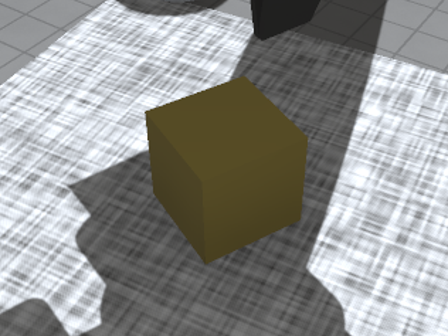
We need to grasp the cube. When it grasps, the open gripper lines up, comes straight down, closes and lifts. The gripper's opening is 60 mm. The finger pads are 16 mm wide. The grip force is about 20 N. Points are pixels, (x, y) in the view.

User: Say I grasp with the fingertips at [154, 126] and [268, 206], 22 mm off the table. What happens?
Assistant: It's held firmly, and lifts cleanly.
